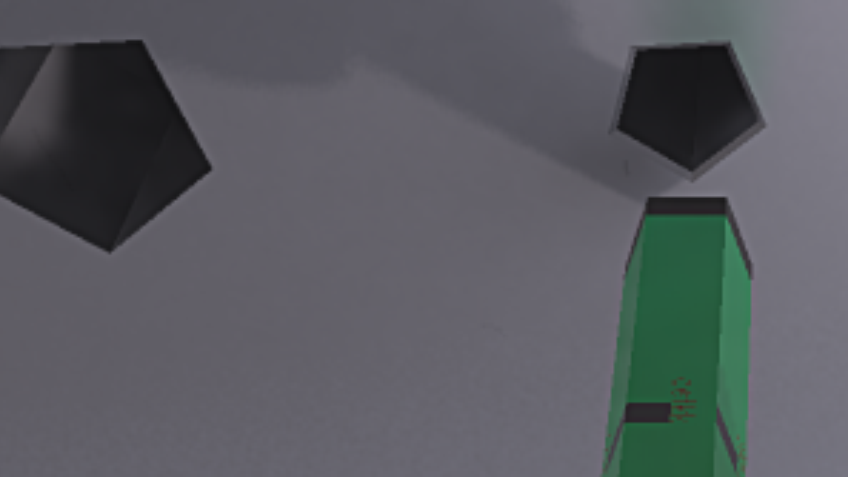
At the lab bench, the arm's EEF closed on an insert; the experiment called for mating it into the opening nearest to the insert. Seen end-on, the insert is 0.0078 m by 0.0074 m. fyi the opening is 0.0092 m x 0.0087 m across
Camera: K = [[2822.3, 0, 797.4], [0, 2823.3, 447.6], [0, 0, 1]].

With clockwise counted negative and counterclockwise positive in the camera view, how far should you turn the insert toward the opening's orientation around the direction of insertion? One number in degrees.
+3°
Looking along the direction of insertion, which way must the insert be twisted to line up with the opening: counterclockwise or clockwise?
counterclockwise
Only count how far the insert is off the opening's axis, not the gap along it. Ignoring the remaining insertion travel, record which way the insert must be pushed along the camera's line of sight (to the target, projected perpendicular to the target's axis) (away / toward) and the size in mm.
Toward, 4.7 mm
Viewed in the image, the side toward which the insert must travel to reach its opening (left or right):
Left
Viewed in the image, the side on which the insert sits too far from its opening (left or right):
Right
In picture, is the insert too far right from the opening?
Yes
